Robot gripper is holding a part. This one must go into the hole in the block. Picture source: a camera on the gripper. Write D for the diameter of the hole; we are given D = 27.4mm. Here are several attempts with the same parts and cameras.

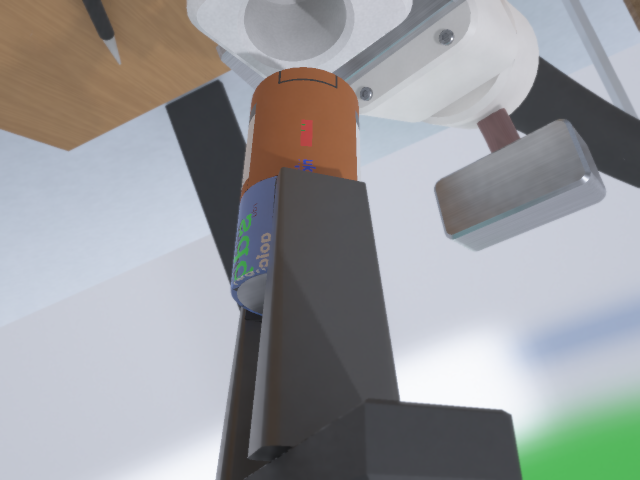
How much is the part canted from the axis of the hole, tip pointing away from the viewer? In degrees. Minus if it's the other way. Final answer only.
2
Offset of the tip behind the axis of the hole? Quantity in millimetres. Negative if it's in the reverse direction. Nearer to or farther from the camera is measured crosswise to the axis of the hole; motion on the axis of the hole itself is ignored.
2.0
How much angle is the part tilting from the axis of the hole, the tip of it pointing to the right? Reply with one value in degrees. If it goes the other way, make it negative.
8
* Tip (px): [305, 107]
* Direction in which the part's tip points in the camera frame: [0.01, -0.86, 0.51]

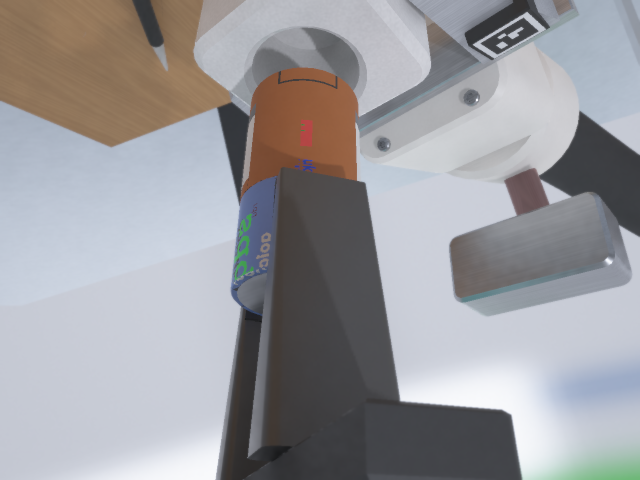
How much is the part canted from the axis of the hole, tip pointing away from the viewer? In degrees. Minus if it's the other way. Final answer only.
0
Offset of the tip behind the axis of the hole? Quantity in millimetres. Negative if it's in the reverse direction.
0.0
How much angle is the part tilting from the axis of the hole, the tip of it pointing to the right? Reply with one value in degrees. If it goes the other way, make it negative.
0
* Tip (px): [305, 108]
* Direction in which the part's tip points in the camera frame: [0.01, -0.86, 0.51]

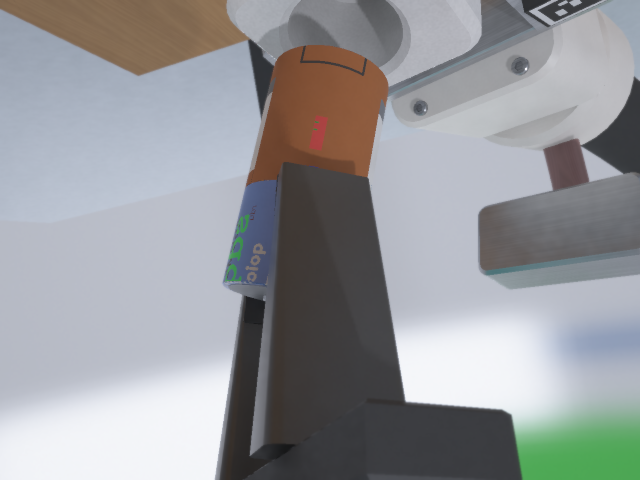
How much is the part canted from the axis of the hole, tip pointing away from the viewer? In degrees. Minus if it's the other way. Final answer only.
-9
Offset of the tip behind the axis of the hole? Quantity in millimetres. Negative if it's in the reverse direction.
-1.1
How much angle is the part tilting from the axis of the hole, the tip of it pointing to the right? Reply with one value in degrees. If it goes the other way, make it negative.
5
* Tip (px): [331, 80]
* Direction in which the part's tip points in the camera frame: [0.18, -0.95, 0.25]

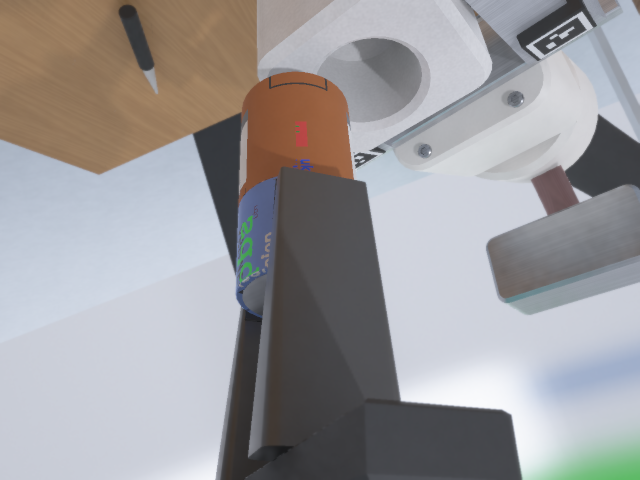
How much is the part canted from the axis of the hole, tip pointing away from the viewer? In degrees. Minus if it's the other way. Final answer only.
1
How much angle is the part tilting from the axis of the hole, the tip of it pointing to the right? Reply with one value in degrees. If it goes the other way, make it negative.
1
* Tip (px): [295, 113]
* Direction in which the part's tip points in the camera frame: [-0.06, -0.84, 0.54]
